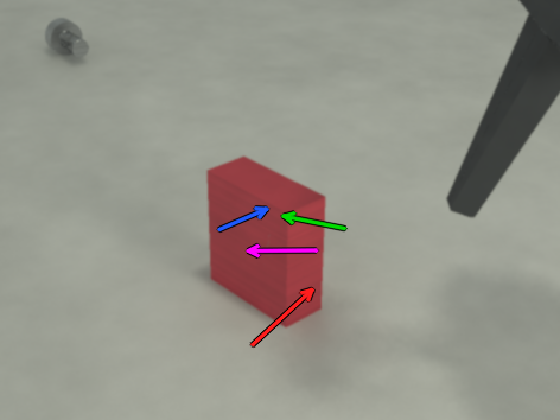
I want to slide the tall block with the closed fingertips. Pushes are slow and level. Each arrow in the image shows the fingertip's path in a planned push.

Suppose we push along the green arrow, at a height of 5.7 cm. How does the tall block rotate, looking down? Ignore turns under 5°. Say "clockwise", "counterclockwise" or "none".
clockwise
